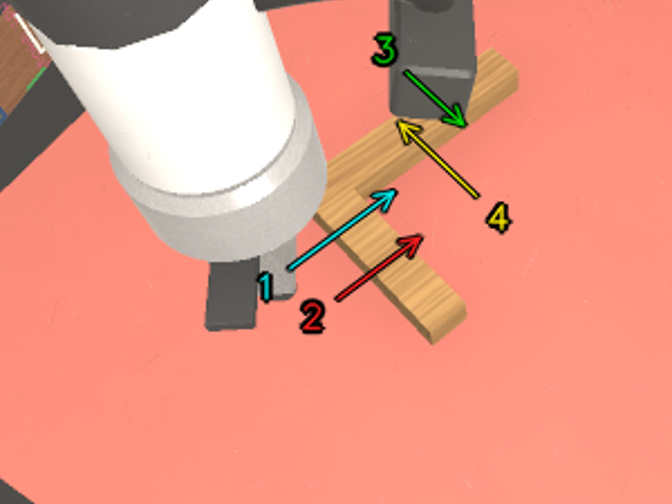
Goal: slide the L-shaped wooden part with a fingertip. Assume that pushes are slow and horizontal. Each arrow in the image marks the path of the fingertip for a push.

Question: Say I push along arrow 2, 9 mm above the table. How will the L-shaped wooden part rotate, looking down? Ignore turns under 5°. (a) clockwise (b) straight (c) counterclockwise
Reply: c
